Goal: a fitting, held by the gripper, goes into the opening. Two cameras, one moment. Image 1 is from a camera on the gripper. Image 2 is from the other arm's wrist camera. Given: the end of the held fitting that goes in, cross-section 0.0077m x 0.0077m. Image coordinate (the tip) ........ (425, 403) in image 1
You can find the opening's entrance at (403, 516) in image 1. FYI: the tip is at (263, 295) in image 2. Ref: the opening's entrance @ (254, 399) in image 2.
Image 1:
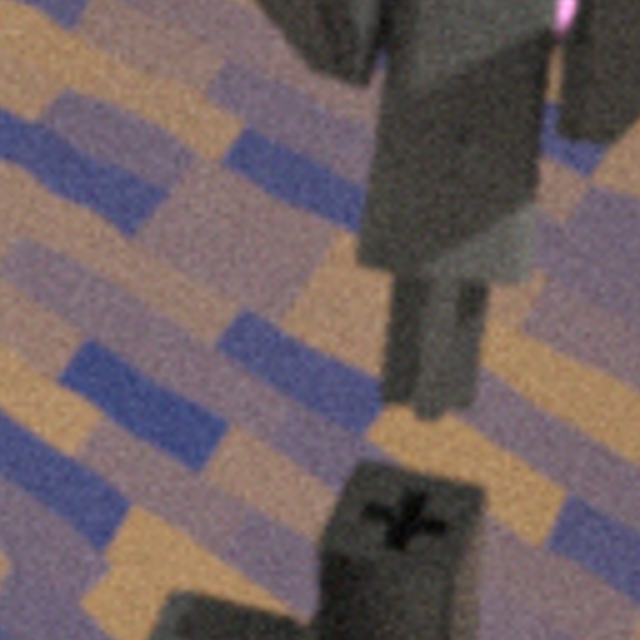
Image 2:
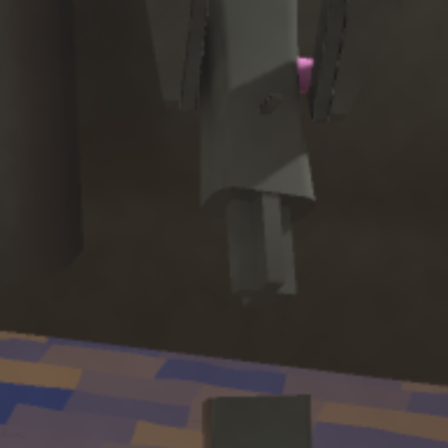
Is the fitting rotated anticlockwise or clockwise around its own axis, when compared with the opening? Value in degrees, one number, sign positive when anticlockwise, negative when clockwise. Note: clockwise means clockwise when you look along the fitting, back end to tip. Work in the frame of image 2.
18
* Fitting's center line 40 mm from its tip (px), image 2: (244, 18)
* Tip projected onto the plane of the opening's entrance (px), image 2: (267, 398)
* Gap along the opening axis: 13 mm
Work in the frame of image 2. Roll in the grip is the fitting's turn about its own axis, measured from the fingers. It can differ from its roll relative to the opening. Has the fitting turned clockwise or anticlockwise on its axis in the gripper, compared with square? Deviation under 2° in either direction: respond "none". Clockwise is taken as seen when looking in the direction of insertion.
Anticlockwise
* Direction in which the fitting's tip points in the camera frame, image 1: [-0.09, 0.96, 0.26]
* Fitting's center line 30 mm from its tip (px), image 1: (469, 43)
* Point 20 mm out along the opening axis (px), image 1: (408, 329)
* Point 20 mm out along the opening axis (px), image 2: (249, 237)
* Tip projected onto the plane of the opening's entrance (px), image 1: (421, 519)
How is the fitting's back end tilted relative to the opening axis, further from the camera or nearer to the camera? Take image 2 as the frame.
Further
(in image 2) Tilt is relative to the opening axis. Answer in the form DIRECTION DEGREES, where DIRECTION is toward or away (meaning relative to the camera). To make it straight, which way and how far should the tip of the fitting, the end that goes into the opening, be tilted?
away 17
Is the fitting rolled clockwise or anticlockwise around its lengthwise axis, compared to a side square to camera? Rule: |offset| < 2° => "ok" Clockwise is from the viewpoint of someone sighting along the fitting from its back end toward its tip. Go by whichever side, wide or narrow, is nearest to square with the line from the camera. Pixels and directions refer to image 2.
Anticlockwise
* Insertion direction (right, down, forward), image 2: [0.03, 1.00, -0.03]
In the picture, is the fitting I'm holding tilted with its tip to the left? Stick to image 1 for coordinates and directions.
Yes
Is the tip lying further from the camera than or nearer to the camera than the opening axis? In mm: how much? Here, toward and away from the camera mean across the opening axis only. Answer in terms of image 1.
0 mm
